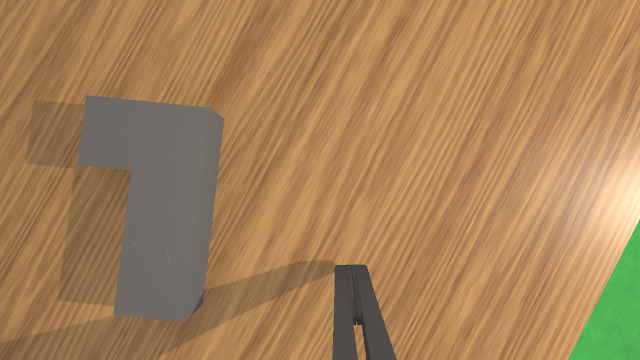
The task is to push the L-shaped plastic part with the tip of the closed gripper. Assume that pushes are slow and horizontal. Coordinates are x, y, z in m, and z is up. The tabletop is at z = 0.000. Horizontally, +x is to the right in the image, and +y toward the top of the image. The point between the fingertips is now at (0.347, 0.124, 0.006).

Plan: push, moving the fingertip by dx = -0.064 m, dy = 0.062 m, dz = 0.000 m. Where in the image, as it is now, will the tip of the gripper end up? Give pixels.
(185, 105)

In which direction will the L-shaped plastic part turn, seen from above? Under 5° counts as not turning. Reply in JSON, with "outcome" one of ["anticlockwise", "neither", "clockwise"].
{"outcome": "anticlockwise"}
